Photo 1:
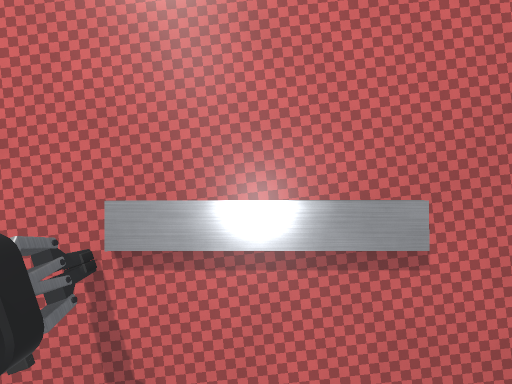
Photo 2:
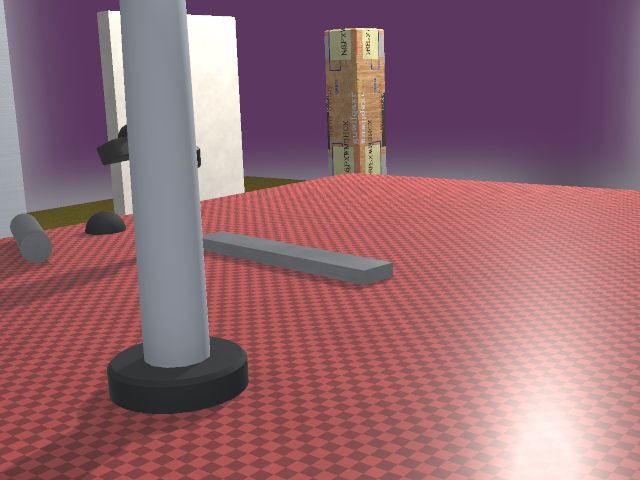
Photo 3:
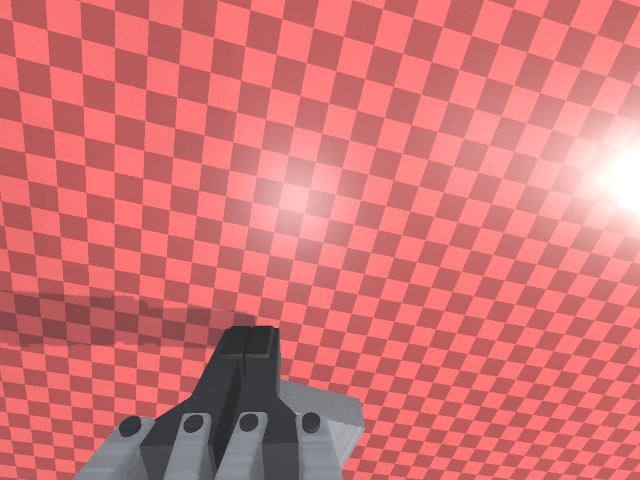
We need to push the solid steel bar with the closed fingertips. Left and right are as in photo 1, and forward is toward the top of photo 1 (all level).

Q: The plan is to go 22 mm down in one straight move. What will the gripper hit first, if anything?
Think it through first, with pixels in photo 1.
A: Path of the gripper's tip: (85, 262) to (98, 256)
Height above the table: 7 mm to -14 mm
After 9 mm, a finger hits the table at (98, 256).
Answer: The table
